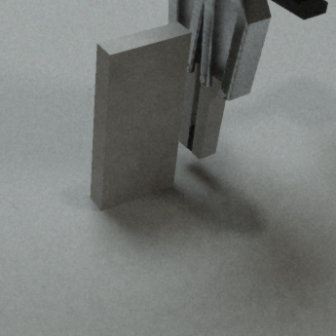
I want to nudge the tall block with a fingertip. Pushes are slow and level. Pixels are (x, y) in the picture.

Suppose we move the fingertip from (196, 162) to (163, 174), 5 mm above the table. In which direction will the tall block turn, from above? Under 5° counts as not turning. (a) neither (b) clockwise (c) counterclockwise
a
